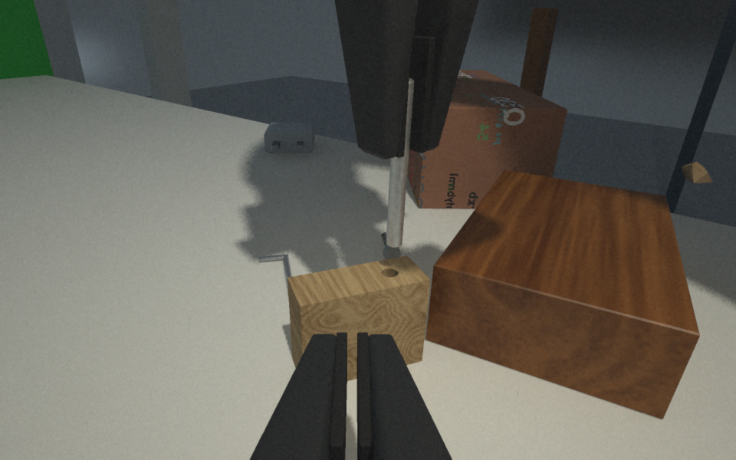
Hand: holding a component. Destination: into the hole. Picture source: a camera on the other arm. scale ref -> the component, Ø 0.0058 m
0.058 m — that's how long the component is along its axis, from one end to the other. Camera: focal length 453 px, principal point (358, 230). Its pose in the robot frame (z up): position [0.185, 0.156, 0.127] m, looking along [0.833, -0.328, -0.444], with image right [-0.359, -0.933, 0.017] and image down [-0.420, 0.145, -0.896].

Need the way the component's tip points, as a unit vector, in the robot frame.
[0.09, -0.04, -1.00]

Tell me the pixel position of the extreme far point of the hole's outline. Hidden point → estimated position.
(390, 267)

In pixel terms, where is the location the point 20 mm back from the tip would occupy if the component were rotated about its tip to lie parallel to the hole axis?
(397, 192)

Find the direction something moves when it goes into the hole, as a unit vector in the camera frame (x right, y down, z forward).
[-0.02, 0.90, 0.44]

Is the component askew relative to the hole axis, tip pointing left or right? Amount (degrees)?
0°

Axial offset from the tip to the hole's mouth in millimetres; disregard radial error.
11.4 mm

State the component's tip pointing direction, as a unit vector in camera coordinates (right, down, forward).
[-0.01, 0.85, 0.53]

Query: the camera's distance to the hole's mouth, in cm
17.0 cm

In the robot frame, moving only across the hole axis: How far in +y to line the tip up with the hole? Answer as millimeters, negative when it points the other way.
1.3

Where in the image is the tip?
(393, 244)

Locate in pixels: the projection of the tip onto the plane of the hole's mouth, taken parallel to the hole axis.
(392, 271)

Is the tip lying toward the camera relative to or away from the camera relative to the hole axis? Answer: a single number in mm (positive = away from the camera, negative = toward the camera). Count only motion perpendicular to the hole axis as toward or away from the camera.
0.9

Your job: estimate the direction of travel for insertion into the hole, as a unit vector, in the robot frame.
[0.00, 0.00, -1.00]

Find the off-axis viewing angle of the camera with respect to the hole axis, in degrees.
59°

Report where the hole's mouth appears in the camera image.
(389, 272)

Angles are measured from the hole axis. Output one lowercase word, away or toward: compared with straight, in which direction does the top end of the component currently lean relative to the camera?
toward

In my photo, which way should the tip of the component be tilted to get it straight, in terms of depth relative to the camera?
Toward the camera
